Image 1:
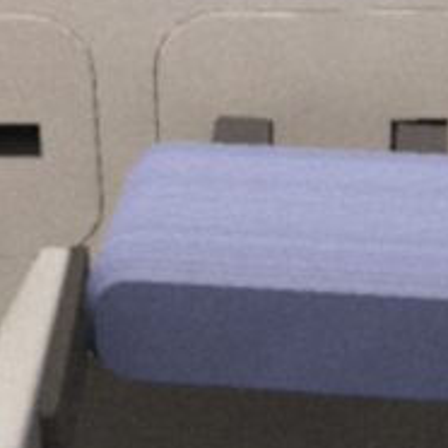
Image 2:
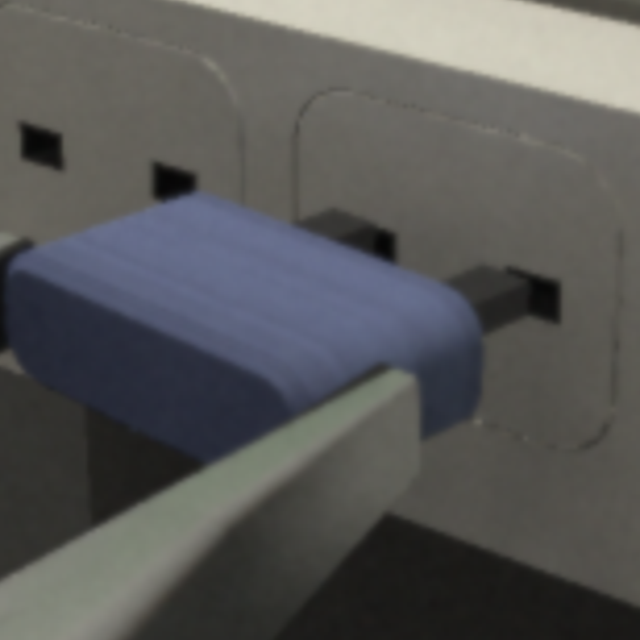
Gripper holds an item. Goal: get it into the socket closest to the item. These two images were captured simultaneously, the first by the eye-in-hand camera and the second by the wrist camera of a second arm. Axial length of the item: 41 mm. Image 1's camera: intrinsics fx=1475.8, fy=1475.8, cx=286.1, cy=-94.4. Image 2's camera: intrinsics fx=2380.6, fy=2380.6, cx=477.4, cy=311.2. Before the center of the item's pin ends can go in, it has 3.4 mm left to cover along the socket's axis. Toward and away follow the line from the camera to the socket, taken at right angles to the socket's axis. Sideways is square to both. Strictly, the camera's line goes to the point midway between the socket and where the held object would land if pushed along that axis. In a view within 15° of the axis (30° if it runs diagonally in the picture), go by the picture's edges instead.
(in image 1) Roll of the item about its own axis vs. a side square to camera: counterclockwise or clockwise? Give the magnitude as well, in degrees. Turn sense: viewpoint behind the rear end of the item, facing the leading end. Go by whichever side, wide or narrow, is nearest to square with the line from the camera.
6° counterclockwise
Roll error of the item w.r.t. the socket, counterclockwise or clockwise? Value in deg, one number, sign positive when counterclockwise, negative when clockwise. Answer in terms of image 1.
-1
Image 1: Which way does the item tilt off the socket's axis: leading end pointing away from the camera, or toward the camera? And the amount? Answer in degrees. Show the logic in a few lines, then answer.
If it were straight, the item would be seen about 30° from end-on
It's seen about 30° from end-on
Its rear end leans 30 - 30 = 0°
Answer: 0°
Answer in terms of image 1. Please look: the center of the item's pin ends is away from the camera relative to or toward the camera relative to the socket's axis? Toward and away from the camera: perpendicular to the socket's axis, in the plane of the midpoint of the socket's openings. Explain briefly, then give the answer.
Image 1: leading end at [332, 133], socket at [331, 137]
Image 2: leading end at [431, 258], socket at [449, 270]
Let g be the gap along the axis, d the offset away from image 1's camera, and s the offset to the right in image 1
s ≈ 0.2 mm
In image 1 it looks -0.4 mm out along the axis: 0.5 g + 0.87 d = -0.4
In image 2 it looks -2.0 mm across the axis (down is positive): 0.84 d + 0.54 s = -2.0
Solving: g = 3.6 mm, d = -2.5 mm
Answer: Toward
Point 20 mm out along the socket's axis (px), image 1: [336, 225]
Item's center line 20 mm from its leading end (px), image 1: [320, 223]
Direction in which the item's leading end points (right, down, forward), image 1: [0.10, -0.35, 0.93]
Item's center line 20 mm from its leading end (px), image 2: [297, 313]
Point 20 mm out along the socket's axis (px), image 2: [333, 330]
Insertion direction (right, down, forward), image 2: [0.59, -0.32, 0.74]
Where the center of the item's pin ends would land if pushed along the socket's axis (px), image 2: [450, 249]
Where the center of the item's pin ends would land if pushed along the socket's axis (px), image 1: [332, 119]
